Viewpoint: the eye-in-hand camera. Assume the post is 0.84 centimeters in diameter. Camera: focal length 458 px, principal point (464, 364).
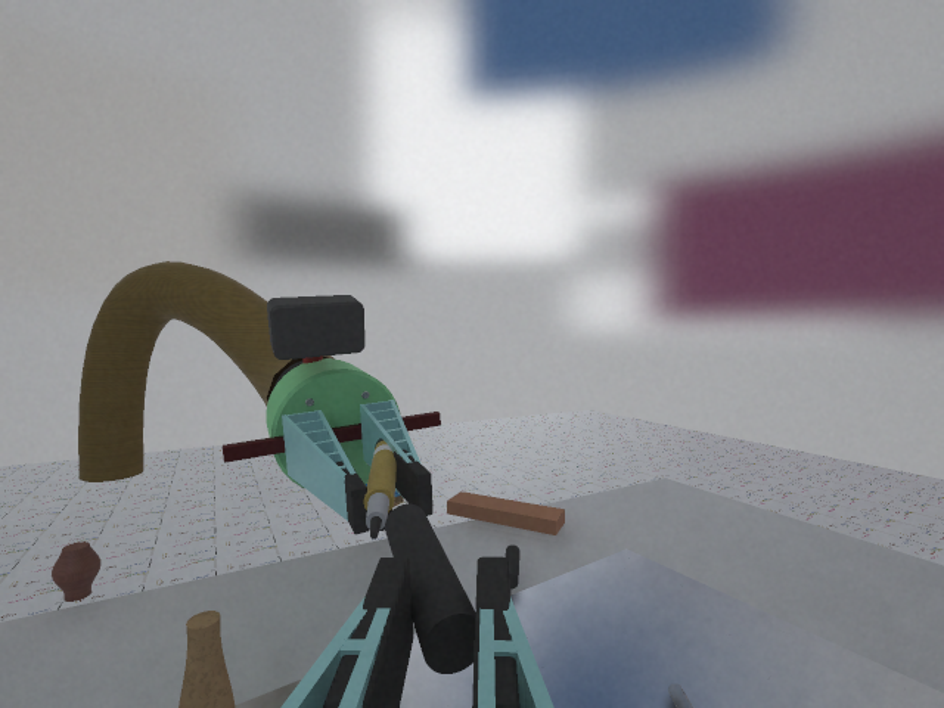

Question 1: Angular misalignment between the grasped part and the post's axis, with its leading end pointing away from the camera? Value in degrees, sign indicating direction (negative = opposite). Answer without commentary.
2

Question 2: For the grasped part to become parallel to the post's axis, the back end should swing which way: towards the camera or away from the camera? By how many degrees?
2° away

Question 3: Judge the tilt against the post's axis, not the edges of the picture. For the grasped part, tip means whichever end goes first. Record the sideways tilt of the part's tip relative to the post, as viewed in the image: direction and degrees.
Left, 11°

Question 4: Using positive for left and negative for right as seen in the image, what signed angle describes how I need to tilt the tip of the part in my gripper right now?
-11°

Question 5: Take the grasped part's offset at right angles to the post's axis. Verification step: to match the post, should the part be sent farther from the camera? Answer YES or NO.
YES

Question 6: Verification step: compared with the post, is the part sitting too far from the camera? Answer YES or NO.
NO

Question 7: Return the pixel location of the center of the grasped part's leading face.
(405, 523)

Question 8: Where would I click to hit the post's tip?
(374, 535)

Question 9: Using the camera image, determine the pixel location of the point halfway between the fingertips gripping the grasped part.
(445, 598)

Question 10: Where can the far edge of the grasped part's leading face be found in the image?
(404, 543)

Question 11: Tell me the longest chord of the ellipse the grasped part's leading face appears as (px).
44

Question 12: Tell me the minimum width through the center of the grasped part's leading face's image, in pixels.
38

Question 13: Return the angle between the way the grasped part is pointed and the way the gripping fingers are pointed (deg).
21

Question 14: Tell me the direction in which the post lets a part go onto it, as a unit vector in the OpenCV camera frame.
[-0.12, -0.16, 0.98]

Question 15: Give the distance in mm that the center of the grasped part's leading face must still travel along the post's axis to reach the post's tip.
25 mm

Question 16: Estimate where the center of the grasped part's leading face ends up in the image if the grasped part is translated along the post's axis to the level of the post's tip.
(406, 486)

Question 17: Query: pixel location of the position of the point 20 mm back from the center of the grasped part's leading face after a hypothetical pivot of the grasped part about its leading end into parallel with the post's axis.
(405, 564)
